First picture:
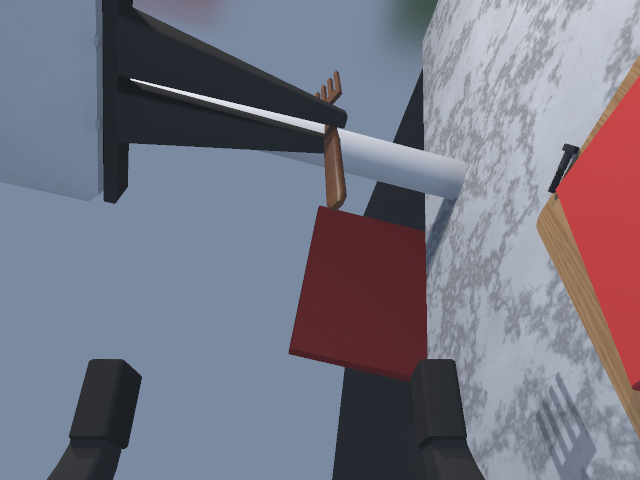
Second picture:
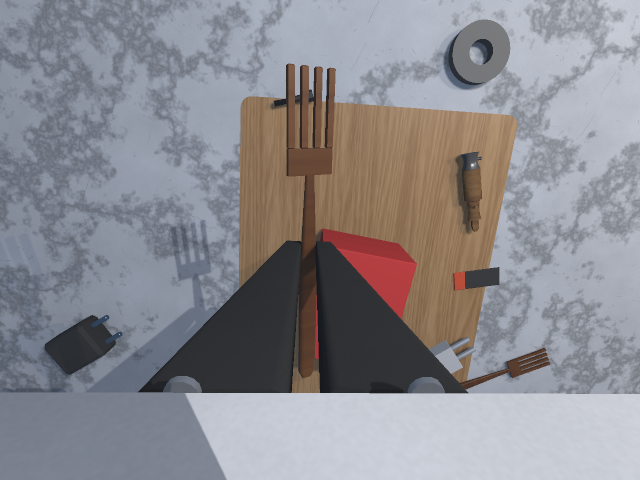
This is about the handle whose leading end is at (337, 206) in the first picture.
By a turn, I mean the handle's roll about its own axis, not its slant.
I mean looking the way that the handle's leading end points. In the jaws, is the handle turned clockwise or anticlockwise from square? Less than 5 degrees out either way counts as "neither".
anticlockwise
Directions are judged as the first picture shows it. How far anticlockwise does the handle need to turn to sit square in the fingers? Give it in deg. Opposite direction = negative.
26
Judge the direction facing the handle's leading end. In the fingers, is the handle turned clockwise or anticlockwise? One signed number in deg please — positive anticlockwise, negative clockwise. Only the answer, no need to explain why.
-26
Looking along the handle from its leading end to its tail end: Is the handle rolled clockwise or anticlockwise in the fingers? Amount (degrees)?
clockwise, 26 degrees
